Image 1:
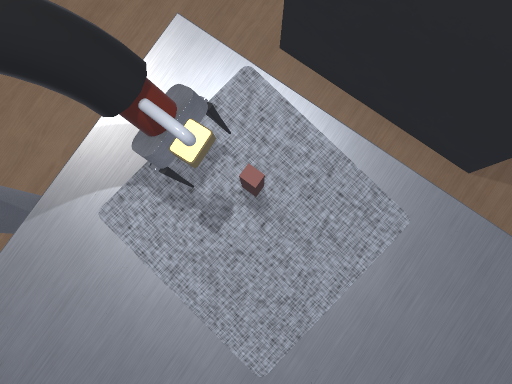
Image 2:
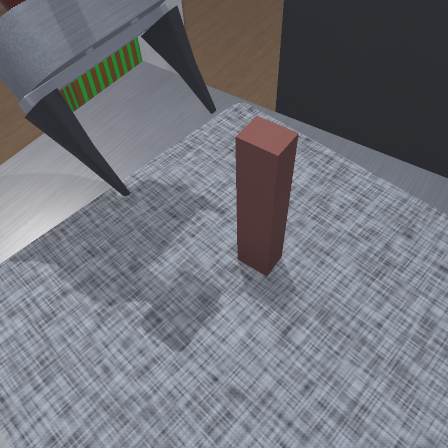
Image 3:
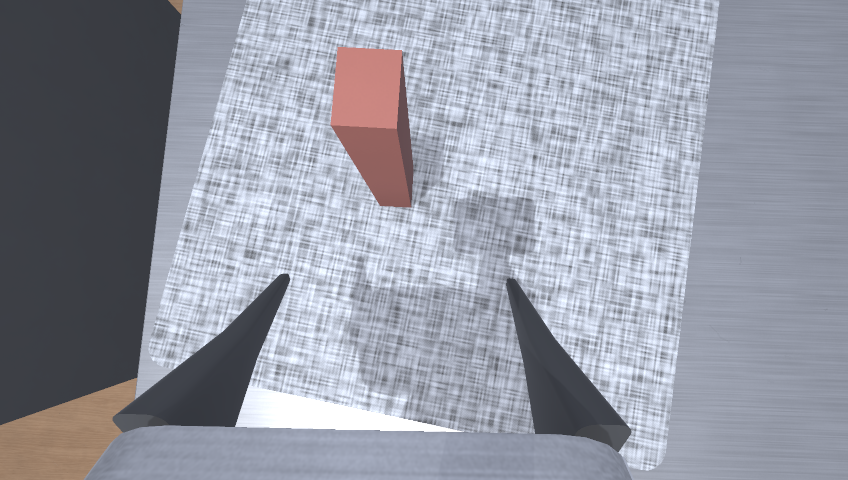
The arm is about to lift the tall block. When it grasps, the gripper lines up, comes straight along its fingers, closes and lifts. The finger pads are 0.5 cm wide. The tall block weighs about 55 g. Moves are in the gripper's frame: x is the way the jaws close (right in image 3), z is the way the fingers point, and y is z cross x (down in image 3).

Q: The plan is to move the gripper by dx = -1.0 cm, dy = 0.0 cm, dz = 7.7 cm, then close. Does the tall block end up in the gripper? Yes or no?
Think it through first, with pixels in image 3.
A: Open fingertips: (318, 189) and (464, 192)
Their height above the table: 2.7 cm
Way in: clear.
The fingers overlap it by 0.9 cm from their tips.
Width at the pads: 1.9 cm
Once gripped, the pads press on it head-on.
Weight: about 55 g
Center of mass: (387, 155)
The pads can hold that.
Answer: Yes
